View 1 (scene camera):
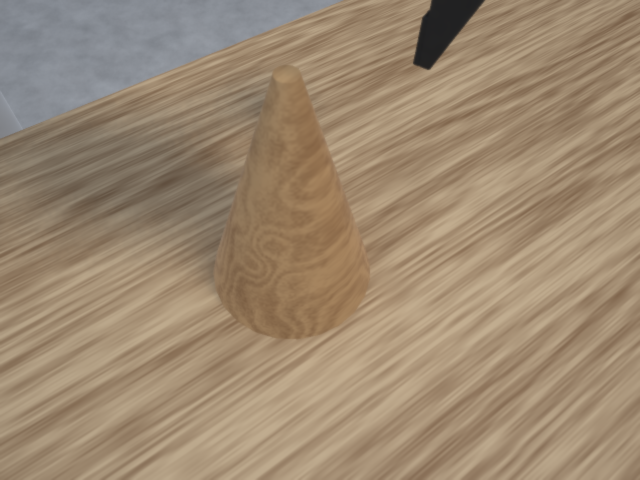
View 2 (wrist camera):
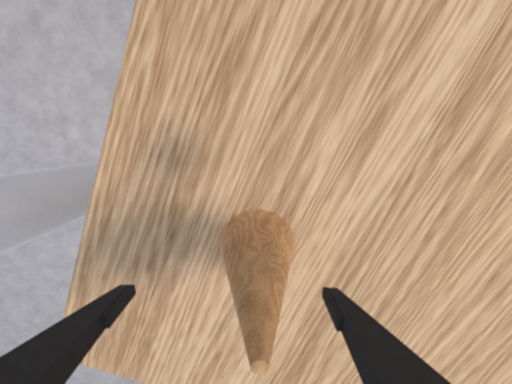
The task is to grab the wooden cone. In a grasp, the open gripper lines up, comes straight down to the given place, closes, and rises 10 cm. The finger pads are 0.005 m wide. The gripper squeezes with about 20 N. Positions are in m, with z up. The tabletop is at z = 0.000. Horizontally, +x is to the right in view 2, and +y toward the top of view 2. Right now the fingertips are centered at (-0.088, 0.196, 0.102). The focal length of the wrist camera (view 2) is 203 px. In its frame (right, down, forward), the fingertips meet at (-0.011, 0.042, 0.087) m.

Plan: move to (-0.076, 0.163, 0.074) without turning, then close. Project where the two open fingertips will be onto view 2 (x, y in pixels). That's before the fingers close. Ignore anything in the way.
(190, 302) and (322, 304)

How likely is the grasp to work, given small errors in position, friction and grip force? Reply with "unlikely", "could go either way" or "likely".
likely
